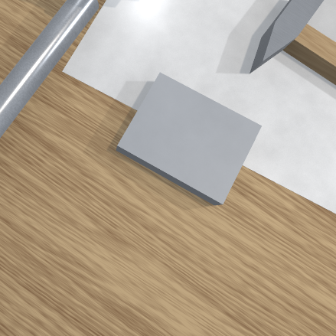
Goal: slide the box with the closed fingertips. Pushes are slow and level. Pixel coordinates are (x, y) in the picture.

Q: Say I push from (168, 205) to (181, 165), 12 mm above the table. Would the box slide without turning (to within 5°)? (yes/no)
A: yes
